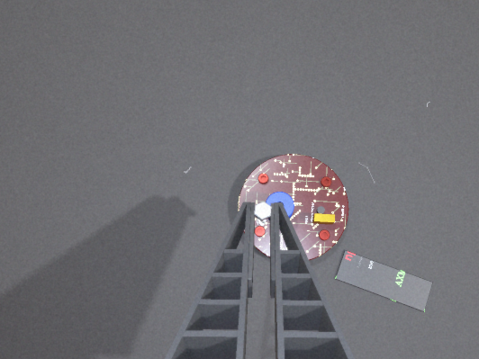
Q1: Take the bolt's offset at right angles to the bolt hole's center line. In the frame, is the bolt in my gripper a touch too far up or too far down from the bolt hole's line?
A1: down
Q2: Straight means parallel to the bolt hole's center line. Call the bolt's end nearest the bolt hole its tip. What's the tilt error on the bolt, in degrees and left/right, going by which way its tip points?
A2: 3° left
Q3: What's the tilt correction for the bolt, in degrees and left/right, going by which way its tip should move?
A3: 3° right
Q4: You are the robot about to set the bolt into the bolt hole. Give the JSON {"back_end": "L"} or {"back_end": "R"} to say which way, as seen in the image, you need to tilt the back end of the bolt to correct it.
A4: {"back_end": "L"}
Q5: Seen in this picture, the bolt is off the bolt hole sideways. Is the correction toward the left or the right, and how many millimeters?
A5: Toward the right, 8.8 mm
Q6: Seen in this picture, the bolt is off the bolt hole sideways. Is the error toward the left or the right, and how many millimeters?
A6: Toward the left, 8.8 mm
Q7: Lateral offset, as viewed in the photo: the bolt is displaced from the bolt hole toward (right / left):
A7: Left
